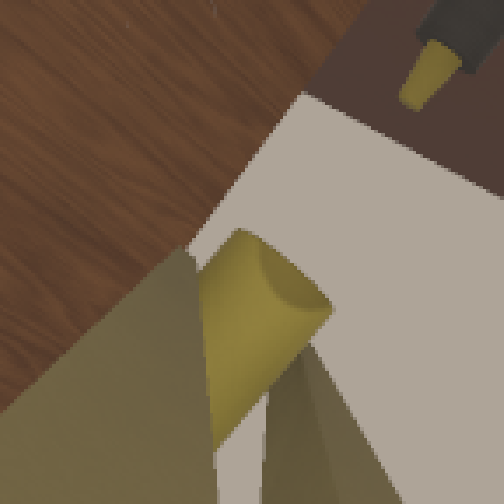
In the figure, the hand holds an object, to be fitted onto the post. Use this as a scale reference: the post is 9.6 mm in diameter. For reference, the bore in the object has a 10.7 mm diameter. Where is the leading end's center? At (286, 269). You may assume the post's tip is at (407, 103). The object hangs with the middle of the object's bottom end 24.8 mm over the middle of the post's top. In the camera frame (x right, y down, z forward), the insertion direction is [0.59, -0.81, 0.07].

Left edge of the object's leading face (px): (237, 227)

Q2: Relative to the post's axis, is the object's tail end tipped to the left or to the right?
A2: Left

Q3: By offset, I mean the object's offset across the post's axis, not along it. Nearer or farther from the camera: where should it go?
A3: farther

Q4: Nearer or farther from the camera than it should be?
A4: nearer
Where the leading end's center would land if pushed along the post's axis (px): (418, 86)
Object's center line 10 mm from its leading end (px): (226, 338)
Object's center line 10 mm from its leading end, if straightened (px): (232, 343)
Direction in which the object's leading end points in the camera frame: [0.65, -0.75, 0.14]

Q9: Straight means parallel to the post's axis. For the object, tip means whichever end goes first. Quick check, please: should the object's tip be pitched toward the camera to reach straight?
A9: Yes

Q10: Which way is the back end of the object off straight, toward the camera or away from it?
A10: Toward the camera, by 4°.
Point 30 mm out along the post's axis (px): (257, 310)
